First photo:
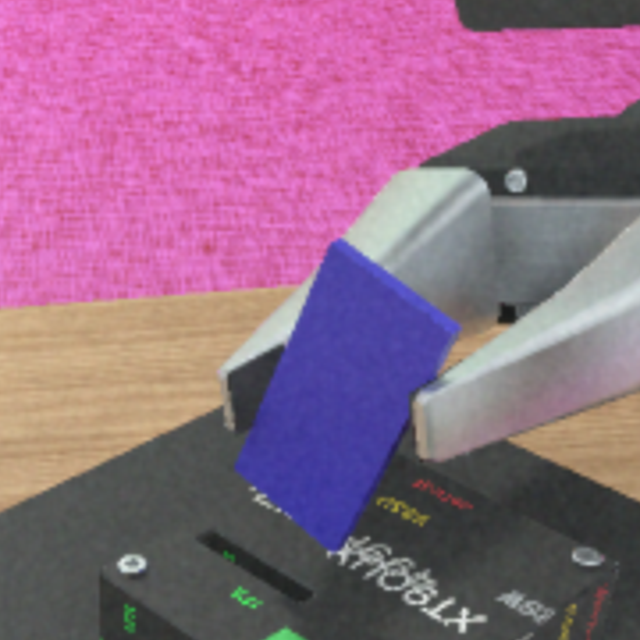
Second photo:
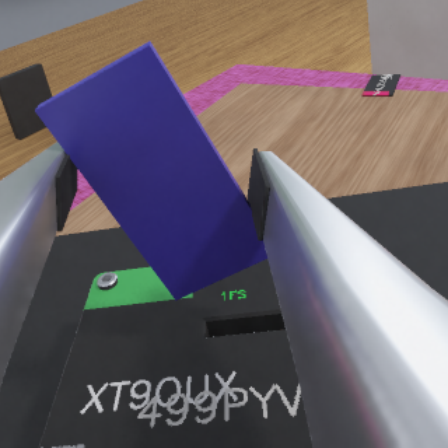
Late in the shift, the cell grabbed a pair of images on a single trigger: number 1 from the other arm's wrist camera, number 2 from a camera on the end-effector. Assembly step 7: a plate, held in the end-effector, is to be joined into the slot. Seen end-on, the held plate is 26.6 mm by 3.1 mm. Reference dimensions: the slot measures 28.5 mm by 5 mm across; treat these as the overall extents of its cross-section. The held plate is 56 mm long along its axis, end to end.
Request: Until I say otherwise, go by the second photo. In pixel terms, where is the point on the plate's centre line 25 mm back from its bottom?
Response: [171, 193]
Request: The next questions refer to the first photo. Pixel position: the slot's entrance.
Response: [256, 564]
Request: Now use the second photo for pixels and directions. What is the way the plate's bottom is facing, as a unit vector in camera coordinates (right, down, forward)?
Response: [0.50, 0.80, 0.32]
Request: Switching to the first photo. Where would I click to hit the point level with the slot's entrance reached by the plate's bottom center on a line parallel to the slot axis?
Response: [281, 576]
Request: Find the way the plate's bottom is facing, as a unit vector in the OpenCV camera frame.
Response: [-0.19, 0.64, 0.75]
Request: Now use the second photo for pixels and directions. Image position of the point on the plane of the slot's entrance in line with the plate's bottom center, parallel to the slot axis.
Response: [237, 326]
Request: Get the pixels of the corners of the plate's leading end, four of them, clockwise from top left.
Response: [176, 291], [275, 245], [278, 254], [176, 301]
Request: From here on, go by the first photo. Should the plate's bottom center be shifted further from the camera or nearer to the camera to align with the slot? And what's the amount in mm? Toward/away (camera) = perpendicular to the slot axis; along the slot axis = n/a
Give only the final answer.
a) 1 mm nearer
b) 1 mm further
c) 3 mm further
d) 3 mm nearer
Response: c
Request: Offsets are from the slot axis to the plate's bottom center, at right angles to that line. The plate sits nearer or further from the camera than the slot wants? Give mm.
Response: Nearer, 3 mm.
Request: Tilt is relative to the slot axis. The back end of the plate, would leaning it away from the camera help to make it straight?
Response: Yes
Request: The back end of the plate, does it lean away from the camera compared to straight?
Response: No
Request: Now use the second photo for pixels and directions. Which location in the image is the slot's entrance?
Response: [262, 321]
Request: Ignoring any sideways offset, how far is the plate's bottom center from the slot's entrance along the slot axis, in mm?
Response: 17 mm
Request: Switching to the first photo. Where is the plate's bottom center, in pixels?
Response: [287, 508]
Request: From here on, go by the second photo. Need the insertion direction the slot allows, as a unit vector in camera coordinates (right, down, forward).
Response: [0.21, 0.91, 0.36]
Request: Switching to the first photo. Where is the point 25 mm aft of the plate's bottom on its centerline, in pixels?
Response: [331, 416]
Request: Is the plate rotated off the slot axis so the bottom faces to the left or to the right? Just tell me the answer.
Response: left
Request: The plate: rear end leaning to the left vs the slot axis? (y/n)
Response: no
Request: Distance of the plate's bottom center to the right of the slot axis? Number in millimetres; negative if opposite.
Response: 5
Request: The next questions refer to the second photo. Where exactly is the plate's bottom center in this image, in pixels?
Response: [225, 273]
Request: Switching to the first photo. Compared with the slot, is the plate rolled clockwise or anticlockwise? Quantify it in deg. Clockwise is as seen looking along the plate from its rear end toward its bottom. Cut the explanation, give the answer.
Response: 4° anticlockwise
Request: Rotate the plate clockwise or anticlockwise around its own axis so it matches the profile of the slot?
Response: clockwise
